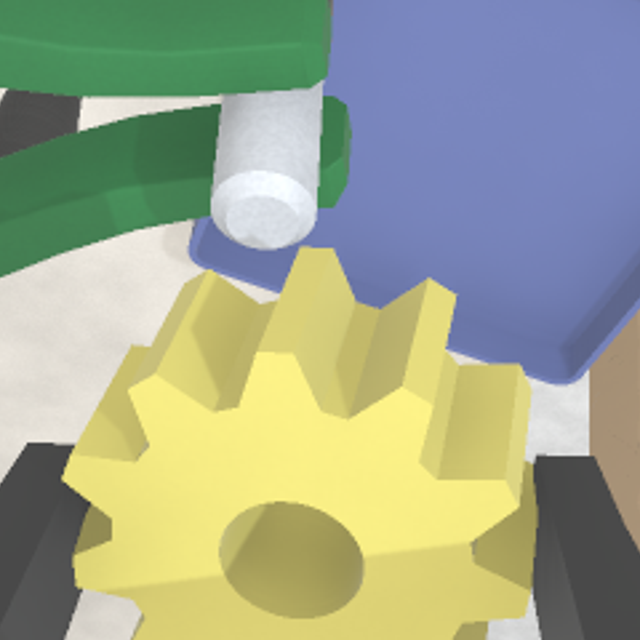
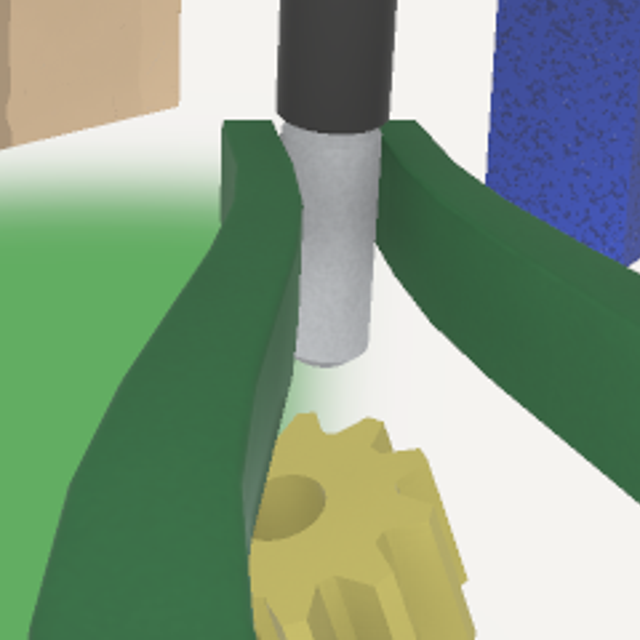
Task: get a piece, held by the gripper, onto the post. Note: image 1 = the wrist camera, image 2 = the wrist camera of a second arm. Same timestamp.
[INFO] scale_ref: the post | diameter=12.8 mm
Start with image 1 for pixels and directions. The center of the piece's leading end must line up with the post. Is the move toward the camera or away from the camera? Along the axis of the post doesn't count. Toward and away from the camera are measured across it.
toward
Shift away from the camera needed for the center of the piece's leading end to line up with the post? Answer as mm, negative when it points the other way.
-1.0
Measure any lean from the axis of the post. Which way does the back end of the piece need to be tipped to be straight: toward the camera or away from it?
The back end needs to be tipped away from the camera.
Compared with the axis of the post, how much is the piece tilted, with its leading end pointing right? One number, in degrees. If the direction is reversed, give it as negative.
9
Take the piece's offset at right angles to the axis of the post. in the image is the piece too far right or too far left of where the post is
too far right
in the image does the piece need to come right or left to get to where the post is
left
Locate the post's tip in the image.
(262, 222)
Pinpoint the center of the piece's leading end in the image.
(327, 443)
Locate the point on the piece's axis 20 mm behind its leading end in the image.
(293, 555)
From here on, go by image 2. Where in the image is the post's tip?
(319, 349)
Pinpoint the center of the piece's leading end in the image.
(280, 506)
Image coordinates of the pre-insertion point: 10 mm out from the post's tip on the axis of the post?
(316, 413)
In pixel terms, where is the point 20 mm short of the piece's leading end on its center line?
(320, 619)
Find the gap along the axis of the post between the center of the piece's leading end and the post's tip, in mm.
32.0 mm
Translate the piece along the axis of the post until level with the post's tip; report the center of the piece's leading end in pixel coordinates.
(288, 316)
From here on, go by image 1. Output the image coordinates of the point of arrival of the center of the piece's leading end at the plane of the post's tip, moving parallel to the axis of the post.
(336, 234)
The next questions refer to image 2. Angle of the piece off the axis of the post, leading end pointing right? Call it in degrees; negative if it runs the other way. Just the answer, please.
-20
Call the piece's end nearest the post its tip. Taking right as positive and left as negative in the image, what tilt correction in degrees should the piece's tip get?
20°
